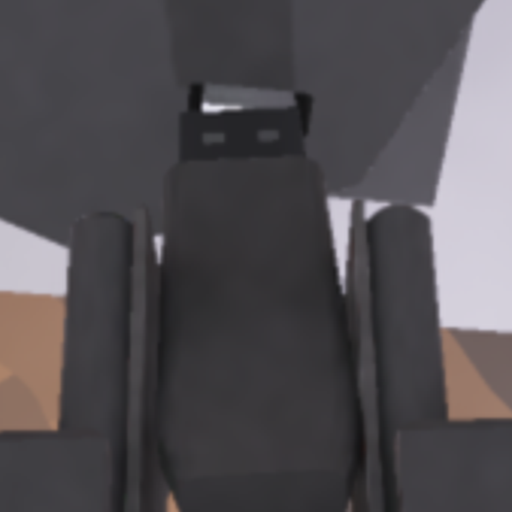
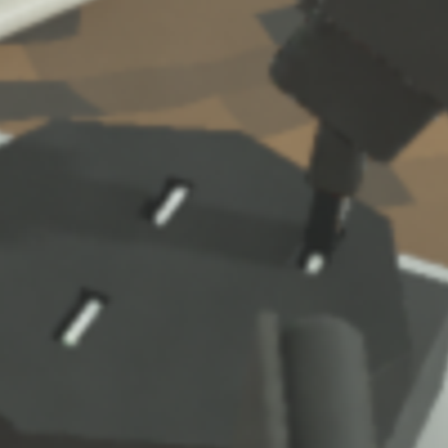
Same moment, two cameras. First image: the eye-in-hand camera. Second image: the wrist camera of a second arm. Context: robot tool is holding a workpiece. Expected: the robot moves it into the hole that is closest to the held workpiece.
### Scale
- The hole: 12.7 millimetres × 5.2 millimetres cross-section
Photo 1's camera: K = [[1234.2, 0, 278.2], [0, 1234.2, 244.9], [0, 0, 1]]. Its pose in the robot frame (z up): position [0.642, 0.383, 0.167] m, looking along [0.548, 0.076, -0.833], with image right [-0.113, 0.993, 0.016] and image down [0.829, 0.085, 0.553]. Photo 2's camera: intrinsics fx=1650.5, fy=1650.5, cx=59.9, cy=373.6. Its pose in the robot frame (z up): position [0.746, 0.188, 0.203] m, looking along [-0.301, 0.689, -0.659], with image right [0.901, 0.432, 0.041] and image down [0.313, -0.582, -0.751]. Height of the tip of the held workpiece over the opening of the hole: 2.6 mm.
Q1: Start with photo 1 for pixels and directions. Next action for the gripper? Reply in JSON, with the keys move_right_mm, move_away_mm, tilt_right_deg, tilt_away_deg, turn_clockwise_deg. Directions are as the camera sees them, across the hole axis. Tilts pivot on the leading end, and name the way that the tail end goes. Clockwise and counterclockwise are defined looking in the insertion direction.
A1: {"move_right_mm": 1.0, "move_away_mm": -0.5, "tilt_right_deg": -3, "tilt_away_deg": -2, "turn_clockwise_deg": 8}
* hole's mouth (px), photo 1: (249, 110)
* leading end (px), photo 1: (239, 127)
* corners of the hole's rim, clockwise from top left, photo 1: (189, 82), (314, 93), (307, 138), (185, 127)
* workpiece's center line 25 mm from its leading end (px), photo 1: (249, 276)
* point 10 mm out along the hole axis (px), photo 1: (249, 158)
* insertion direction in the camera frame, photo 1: [-0.02, -0.55, 0.83]
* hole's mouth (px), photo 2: (317, 246)
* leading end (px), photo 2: (322, 236)
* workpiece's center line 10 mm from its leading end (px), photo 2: (335, 180)
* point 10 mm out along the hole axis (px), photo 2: (327, 191)
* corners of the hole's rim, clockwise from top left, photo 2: (315, 219), (347, 229), (320, 273), (287, 263)
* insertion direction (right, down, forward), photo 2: [-0.04, 0.75, 0.66]
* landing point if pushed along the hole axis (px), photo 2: (319, 250)
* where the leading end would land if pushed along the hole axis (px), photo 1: (240, 115)
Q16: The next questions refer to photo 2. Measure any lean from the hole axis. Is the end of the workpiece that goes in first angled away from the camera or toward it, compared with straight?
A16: toward
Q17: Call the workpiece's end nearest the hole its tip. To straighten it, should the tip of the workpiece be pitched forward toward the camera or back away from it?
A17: The tip should be pitched back away from the camera.
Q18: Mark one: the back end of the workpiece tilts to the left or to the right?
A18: right
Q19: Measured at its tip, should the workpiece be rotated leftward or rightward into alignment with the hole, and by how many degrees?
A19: Rightward, 2°
